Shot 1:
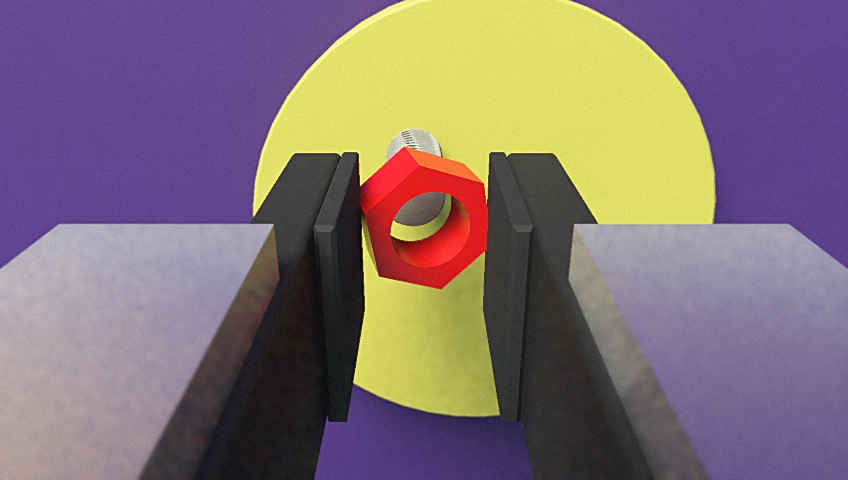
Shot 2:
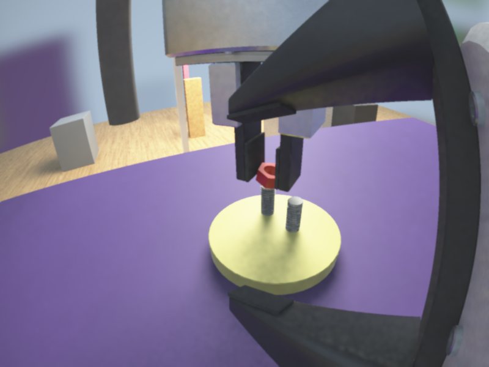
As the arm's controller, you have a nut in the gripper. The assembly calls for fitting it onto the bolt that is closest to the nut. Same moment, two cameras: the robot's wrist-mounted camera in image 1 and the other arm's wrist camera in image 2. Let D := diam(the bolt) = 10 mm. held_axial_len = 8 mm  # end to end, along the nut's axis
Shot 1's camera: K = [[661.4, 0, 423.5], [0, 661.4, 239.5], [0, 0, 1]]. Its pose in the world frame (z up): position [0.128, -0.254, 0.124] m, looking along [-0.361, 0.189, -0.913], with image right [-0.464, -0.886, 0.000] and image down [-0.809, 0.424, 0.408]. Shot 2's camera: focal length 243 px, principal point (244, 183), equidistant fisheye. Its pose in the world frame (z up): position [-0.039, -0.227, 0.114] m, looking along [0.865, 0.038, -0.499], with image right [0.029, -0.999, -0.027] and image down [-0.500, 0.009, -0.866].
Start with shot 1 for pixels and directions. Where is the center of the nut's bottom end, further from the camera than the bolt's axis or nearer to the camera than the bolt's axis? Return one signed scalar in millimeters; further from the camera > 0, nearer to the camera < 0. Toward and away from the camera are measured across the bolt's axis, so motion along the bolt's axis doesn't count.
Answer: 0.0
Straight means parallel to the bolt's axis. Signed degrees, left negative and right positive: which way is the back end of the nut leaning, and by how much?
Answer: +15°
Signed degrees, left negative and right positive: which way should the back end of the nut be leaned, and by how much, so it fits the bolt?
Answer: -15°
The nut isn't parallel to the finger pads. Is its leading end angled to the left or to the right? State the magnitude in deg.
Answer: Left, 15°
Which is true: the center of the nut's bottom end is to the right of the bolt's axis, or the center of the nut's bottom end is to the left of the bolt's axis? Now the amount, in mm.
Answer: Right, 0.3 mm
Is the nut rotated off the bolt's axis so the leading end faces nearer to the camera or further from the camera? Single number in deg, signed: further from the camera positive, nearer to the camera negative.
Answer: -1
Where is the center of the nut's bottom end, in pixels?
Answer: (414, 206)
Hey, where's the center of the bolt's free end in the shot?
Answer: (412, 197)
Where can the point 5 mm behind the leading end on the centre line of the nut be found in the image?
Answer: (424, 220)
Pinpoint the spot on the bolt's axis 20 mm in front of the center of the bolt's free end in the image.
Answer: (410, 255)
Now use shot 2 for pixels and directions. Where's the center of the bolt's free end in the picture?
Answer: (268, 185)
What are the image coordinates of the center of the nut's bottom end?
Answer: (268, 180)
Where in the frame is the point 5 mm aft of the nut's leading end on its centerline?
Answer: (270, 174)
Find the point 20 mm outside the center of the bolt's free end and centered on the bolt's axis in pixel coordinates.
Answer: (268, 157)
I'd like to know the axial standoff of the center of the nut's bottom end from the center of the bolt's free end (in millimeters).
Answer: 3.8 mm
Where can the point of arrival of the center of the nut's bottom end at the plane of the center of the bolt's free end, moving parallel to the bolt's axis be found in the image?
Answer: (268, 185)
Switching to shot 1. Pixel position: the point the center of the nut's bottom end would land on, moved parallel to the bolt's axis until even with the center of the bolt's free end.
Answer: (415, 197)
